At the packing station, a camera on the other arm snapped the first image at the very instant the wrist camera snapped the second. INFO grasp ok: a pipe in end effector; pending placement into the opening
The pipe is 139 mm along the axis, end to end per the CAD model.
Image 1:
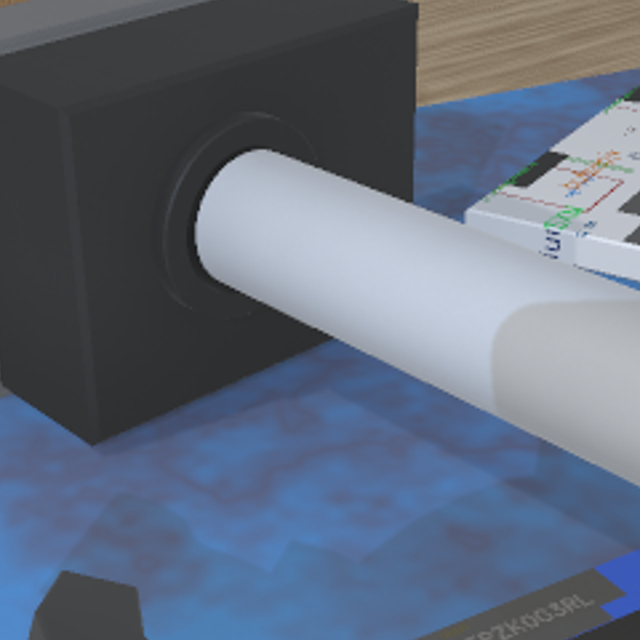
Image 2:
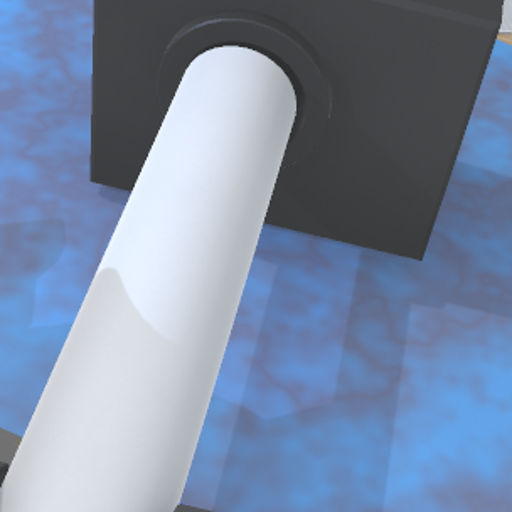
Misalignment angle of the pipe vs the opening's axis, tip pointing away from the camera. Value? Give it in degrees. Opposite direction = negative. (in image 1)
0
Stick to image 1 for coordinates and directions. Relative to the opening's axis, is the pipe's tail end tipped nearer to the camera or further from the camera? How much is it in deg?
0°
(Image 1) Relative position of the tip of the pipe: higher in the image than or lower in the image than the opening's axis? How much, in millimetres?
higher, 0.6 mm
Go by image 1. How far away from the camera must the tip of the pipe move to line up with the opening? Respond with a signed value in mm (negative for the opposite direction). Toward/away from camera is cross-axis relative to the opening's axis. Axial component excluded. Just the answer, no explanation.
1.1
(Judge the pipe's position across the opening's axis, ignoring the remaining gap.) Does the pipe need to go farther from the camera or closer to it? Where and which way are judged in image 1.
Farther from the camera, by 1.1 mm.
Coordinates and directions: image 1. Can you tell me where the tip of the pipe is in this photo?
(250, 218)
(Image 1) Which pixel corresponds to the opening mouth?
(247, 220)
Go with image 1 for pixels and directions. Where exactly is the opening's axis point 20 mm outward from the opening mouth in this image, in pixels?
(323, 254)
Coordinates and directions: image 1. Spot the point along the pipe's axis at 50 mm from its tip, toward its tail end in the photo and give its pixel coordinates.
(460, 309)
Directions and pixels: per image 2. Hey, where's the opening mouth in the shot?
(242, 101)
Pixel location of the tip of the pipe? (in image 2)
(238, 100)
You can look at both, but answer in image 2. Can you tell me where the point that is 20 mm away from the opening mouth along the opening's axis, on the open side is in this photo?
(222, 156)
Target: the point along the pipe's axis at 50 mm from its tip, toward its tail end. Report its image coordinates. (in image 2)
(182, 252)
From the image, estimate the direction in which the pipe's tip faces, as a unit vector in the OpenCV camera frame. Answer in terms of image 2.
[0.16, -0.73, 0.67]
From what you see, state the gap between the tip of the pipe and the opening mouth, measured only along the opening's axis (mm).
1.6 mm
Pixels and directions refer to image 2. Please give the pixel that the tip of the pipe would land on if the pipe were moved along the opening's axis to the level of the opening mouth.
(240, 96)
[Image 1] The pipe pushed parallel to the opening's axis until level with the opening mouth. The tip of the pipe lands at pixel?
(244, 215)
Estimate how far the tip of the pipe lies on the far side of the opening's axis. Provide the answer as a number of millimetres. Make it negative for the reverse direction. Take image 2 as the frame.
-1.0
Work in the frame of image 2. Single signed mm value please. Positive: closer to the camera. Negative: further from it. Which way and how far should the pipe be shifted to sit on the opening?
-1.0
